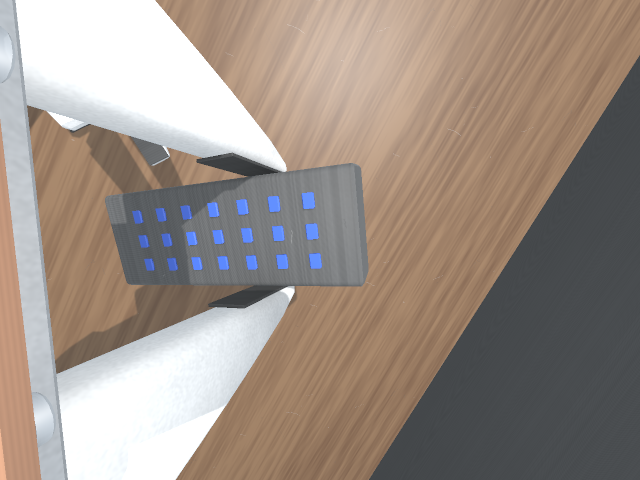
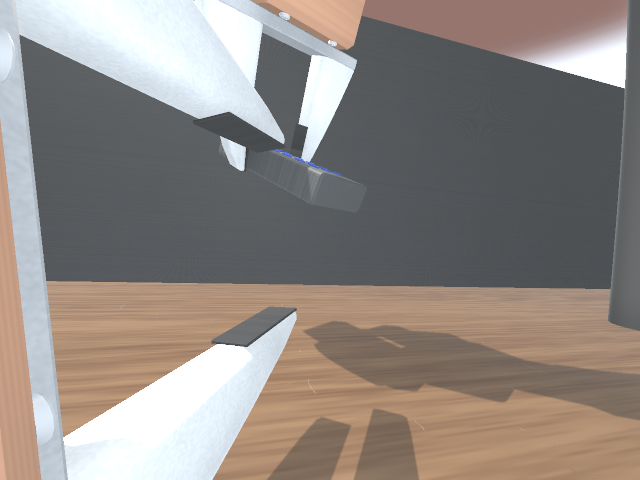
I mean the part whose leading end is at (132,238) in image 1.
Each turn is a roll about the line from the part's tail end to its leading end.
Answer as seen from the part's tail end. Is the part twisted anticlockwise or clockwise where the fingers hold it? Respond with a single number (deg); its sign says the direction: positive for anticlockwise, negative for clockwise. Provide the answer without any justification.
9
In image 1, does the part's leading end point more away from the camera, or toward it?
away
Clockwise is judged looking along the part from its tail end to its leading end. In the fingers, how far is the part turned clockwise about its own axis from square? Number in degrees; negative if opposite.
-9
